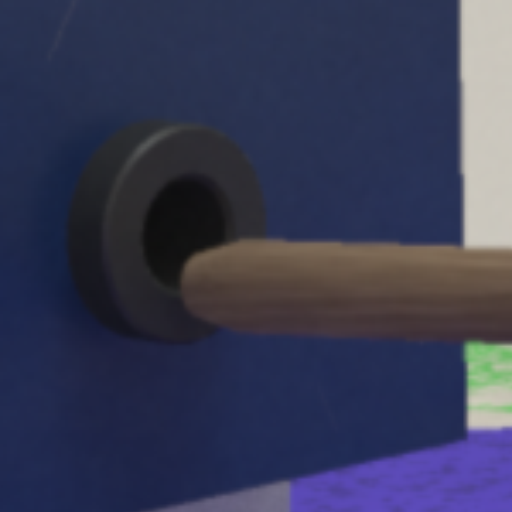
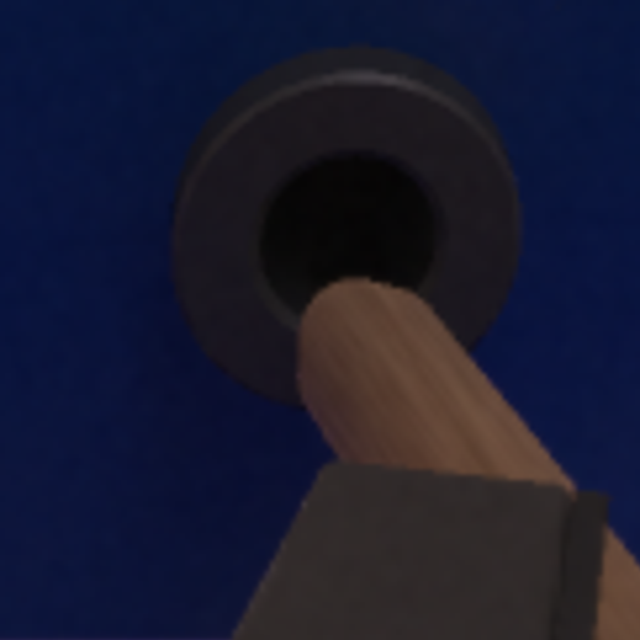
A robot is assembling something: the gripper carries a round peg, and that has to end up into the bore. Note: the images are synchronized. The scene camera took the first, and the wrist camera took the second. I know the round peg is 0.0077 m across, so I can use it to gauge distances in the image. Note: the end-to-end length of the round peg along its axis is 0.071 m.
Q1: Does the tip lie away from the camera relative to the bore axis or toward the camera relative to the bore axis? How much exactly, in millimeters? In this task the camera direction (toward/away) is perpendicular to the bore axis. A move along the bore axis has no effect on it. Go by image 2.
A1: away, 4 mm
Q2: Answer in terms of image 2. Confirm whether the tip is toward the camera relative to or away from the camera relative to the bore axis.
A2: away
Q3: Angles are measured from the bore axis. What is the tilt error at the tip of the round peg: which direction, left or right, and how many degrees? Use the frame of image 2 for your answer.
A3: Left, 12.7°
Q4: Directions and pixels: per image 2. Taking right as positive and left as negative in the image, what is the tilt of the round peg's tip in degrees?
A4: -12.7°
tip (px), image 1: (199, 285)
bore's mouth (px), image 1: (188, 235)
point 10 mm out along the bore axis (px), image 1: (270, 247)
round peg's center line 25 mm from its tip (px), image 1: (451, 294)
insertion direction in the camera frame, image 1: [-0.70, -0.15, 0.70]
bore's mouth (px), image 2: (349, 245)
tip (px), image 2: (347, 328)
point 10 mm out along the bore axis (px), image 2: (357, 321)
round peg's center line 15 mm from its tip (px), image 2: (428, 440)
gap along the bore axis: 1 mm
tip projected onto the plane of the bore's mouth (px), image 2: (347, 322)
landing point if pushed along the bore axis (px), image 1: (193, 284)
